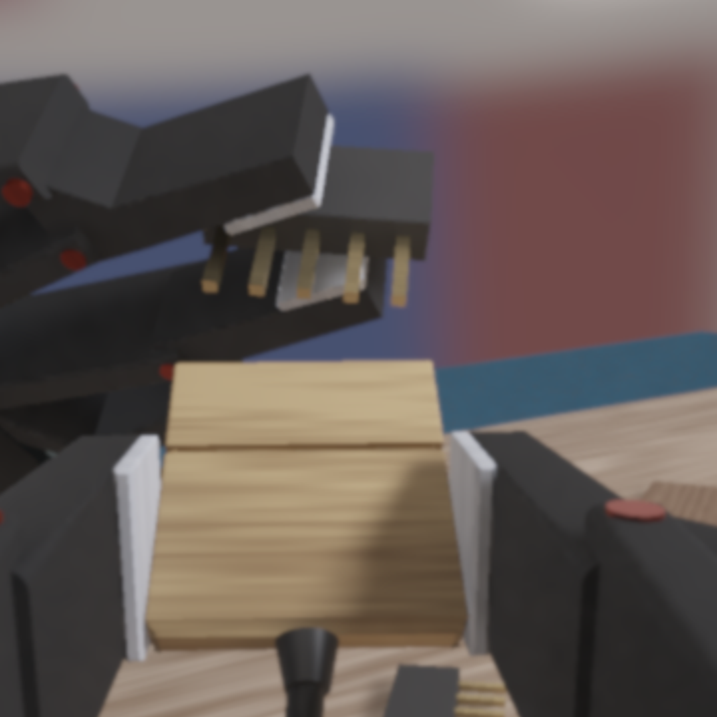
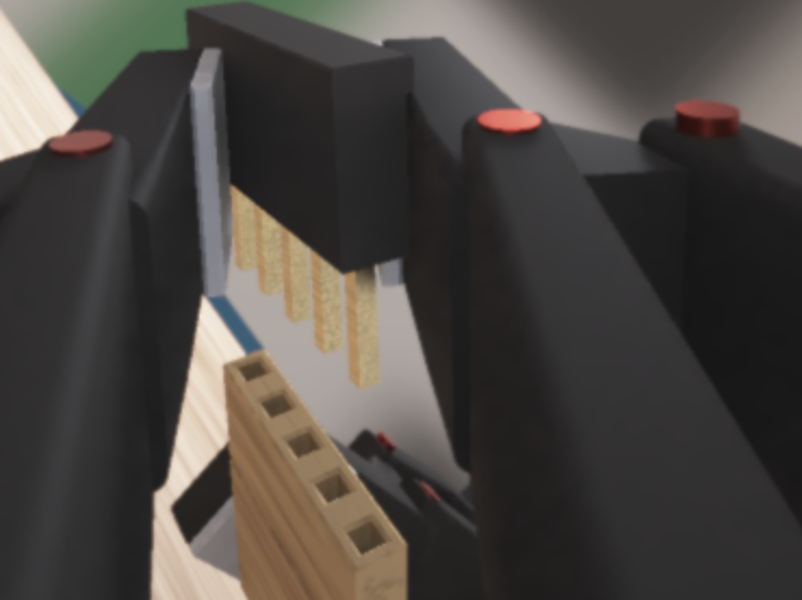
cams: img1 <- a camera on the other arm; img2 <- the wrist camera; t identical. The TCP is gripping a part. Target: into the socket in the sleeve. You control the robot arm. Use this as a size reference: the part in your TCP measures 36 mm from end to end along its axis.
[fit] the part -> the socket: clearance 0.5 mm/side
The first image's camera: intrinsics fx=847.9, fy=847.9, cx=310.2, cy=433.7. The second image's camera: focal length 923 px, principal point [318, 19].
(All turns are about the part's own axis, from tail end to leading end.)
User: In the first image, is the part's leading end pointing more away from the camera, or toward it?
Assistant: Toward

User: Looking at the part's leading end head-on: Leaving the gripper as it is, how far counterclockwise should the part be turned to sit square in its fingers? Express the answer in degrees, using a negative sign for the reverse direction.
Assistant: 25

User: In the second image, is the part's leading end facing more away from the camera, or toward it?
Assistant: Away
